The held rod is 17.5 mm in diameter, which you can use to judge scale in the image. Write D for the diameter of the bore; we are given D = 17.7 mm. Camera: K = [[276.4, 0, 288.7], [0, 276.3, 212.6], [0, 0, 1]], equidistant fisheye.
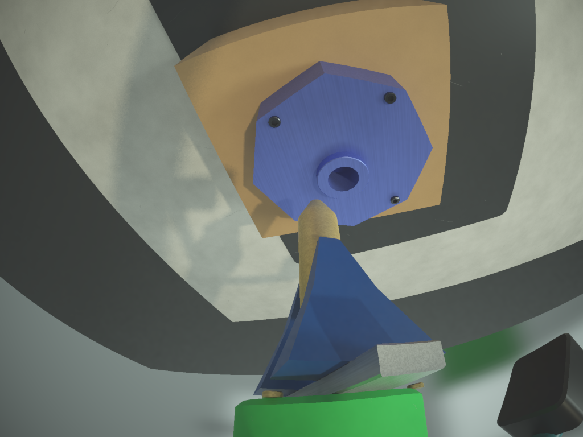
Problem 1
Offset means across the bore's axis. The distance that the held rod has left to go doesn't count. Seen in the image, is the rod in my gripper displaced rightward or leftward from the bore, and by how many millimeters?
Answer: Leftward, 16.1 mm

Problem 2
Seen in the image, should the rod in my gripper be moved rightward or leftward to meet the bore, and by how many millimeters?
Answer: Rightward, 16.1 mm

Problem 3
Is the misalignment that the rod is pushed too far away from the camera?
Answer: No

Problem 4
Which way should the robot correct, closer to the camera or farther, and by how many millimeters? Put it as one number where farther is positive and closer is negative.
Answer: +9.0 mm
